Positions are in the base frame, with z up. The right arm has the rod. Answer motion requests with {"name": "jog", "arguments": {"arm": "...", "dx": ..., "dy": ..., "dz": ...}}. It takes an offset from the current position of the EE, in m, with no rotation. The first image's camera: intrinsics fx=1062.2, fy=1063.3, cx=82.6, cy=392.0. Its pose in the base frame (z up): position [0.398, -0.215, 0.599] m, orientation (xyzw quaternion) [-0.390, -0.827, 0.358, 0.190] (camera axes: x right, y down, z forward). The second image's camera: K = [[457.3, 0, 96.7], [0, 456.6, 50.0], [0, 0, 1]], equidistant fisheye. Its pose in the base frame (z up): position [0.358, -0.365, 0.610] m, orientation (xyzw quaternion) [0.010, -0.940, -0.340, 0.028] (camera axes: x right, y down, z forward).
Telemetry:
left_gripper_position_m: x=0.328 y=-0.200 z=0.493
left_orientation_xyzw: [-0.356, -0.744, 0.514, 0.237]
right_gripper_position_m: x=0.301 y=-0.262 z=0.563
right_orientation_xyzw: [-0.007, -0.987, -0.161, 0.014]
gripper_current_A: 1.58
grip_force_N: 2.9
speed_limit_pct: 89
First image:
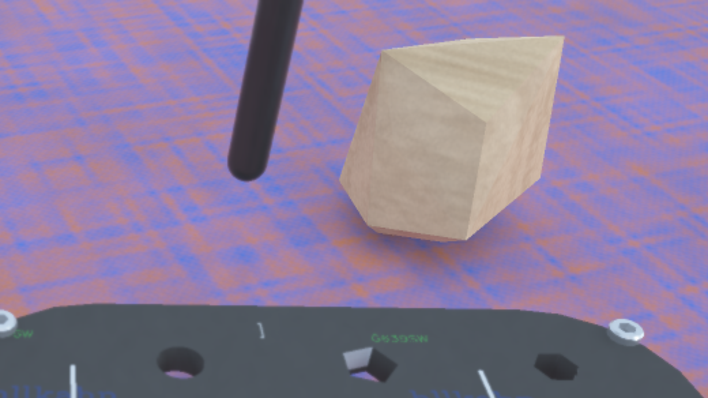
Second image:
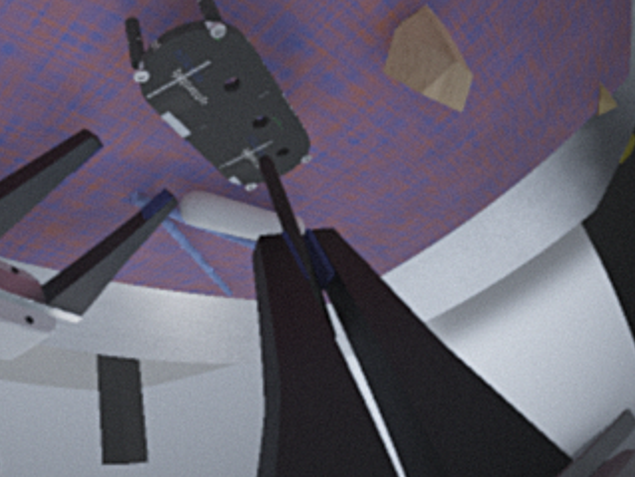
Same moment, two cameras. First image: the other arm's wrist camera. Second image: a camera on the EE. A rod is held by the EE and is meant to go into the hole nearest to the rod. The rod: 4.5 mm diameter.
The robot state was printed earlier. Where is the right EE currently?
x=0.301 y=-0.262 z=0.563
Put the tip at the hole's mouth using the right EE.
{"name": "jog", "arguments": {"arm": "right", "dx": 0.003, "dy": -0.003, "dz": -0.027}}
